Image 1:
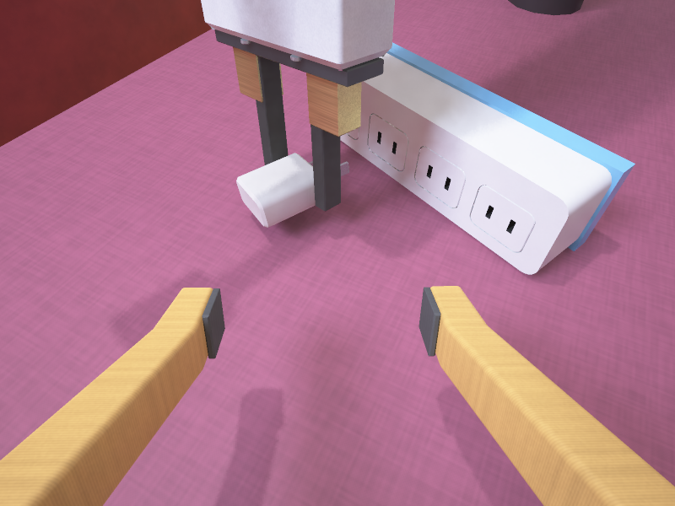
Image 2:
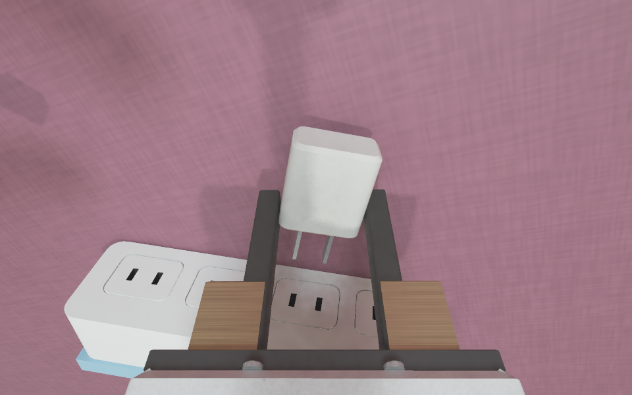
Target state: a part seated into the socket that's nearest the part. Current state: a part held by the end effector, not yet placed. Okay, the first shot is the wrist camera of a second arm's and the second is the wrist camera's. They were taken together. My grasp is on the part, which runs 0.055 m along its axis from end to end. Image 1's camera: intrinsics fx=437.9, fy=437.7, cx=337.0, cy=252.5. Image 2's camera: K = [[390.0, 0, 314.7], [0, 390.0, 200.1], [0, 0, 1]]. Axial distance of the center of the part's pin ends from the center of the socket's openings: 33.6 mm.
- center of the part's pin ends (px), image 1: [341, 161]
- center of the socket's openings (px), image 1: [386, 142]
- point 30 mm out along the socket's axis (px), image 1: [346, 161]
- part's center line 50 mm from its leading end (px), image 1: [258, 199]
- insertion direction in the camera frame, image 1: [0.78, -0.45, 0.43]
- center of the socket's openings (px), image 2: [305, 302]
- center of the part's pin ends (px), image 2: [309, 256]
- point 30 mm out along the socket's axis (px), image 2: [309, 259]
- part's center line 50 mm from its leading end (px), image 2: [335, 153]
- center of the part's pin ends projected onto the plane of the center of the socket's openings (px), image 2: [304, 305]
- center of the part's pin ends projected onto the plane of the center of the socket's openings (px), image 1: [387, 140]
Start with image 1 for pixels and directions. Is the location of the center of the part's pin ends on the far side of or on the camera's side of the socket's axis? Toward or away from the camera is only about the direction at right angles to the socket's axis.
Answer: camera's side
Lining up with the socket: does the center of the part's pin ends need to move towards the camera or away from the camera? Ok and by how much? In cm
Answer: away, 0.15 cm
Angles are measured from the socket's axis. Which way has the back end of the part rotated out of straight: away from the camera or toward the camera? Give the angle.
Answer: Away from the camera, 7°
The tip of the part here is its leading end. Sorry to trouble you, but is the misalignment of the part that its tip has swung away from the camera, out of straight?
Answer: No
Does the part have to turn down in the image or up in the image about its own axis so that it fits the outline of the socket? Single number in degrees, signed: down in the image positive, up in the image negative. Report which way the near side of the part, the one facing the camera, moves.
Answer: 7
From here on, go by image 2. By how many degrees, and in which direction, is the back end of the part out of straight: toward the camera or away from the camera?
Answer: 4°, away from the camera
